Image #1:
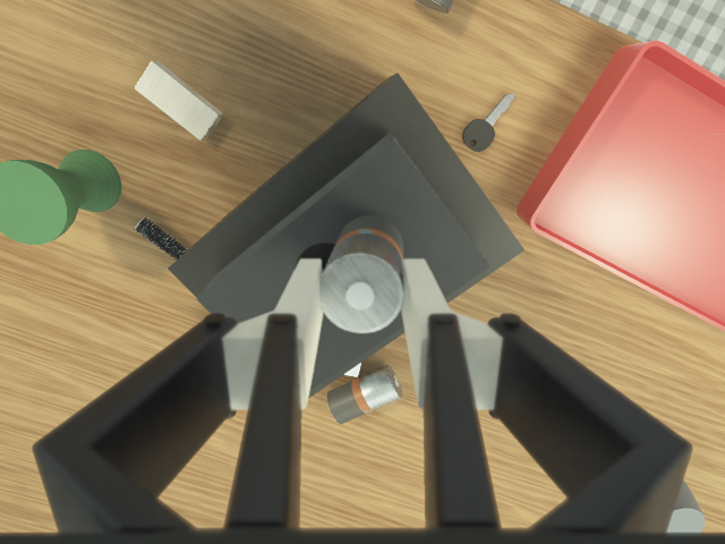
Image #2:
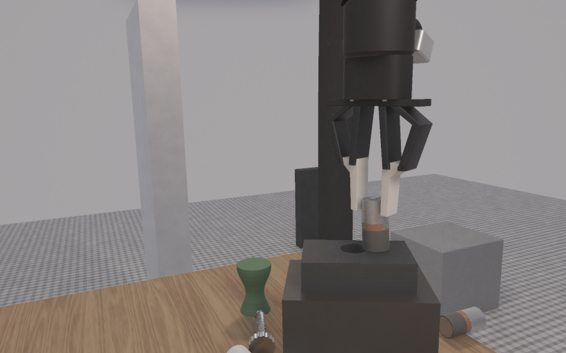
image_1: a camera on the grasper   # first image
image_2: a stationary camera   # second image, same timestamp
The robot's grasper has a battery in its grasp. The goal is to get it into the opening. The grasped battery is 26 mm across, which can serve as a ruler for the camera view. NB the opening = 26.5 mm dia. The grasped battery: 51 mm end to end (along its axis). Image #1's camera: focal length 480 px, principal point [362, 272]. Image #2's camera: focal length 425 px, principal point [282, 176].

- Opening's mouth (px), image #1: [326, 273]
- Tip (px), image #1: [370, 246]
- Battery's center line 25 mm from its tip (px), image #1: [366, 267]
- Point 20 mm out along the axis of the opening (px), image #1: [322, 293]
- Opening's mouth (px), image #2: [353, 248]
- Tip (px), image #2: [375, 248]
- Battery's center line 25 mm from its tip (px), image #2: [375, 223]
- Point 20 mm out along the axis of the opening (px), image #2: [353, 229]
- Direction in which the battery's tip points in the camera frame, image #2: [0.05, 0.99, 0.12]
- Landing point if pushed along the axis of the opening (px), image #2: [375, 249]
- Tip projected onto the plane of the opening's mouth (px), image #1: [370, 246]
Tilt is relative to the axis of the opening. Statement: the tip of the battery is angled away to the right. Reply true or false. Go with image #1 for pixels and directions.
true
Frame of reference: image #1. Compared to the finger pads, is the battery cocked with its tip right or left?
Right
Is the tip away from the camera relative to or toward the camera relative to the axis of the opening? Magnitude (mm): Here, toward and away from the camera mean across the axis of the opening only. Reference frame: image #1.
Toward, 14 mm
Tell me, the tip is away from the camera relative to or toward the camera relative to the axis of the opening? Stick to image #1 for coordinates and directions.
Toward
